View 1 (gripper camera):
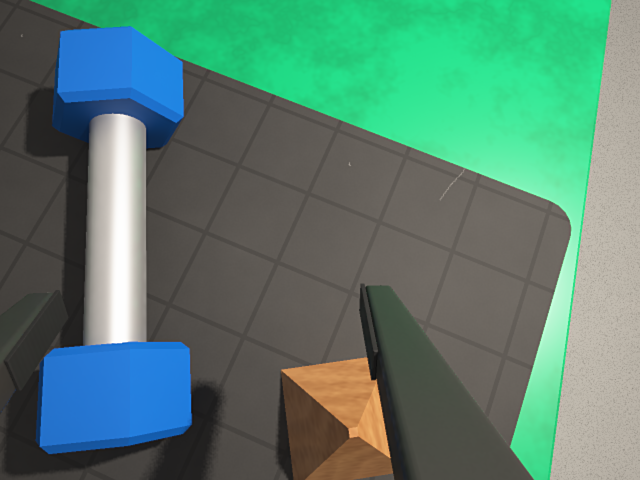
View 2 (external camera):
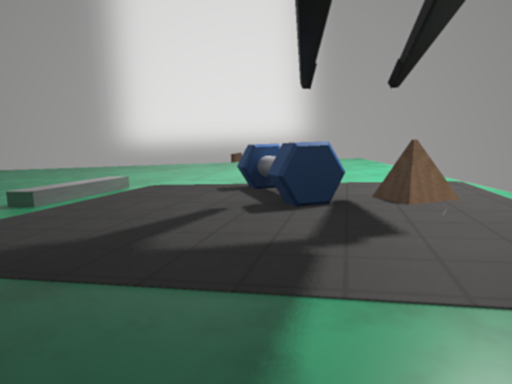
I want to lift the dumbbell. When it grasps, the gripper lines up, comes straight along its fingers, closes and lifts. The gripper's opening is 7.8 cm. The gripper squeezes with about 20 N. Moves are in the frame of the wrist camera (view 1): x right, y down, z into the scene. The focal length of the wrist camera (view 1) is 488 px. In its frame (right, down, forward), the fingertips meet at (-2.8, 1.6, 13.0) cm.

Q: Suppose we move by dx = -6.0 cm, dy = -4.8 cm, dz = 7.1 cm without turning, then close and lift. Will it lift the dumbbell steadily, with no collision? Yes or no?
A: No

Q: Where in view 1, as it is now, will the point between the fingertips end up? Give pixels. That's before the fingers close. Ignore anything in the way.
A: (106, 162)

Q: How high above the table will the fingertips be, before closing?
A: 4.4 cm
